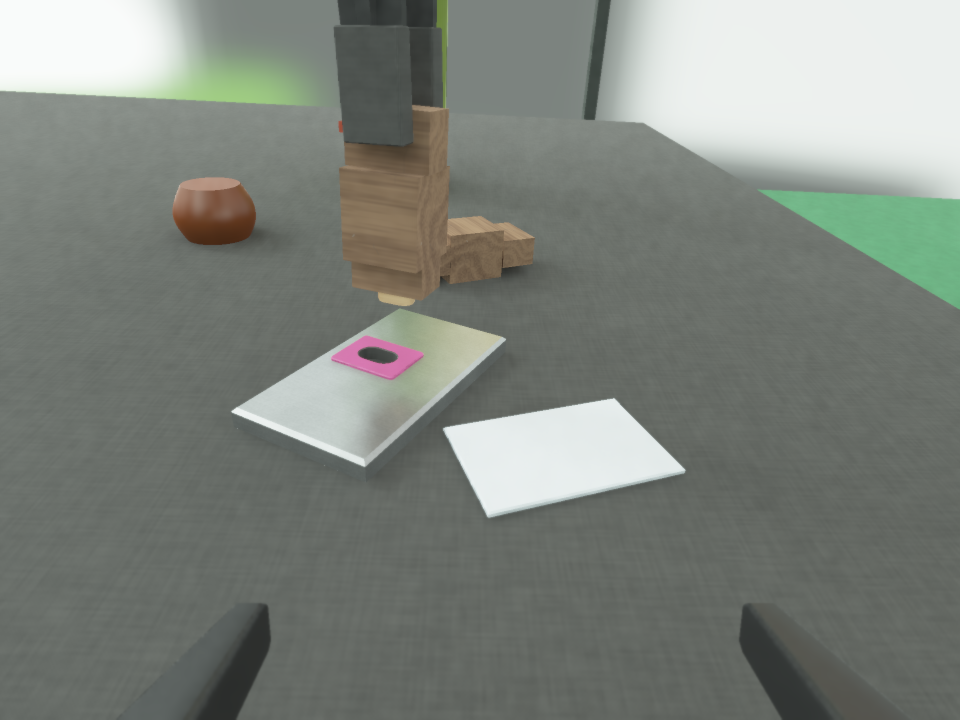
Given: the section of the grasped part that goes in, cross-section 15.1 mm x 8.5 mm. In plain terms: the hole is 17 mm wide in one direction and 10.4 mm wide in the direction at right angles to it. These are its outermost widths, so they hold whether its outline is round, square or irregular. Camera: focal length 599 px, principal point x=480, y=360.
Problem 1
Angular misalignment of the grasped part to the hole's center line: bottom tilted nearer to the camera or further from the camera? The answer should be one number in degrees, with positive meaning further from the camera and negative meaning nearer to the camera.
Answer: -2
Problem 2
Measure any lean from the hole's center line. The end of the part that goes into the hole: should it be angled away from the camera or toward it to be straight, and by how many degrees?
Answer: Away from the camera, 2°
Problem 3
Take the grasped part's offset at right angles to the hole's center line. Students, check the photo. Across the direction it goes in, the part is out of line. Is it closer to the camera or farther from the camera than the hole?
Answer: Farther
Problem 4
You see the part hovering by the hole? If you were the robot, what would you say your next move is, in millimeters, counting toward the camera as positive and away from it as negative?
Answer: +1.8 mm
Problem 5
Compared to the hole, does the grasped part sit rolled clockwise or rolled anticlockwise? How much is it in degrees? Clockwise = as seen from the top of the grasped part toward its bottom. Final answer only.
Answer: 8 degrees anticlockwise
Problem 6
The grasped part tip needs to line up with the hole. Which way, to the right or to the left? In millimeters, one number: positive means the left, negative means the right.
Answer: 8.2
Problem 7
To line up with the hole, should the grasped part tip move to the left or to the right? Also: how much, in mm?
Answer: 8.2 mm left
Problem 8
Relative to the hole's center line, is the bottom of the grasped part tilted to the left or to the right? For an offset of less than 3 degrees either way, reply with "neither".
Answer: neither
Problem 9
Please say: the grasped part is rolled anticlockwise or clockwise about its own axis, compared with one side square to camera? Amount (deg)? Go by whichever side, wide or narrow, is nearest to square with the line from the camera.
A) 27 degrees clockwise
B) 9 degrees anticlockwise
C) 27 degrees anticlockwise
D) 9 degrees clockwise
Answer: A
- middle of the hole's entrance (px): x=377, y=354
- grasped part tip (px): x=396, y=300
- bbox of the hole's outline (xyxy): [358, 346, 397, 363]
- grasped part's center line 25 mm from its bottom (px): x=396, y=238
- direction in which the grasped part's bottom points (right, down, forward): [-0.06, 0.88, 0.46]
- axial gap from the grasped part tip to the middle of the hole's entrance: 23.4 mm
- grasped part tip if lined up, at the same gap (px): x=375, y=302
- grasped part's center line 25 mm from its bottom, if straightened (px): x=395, y=239
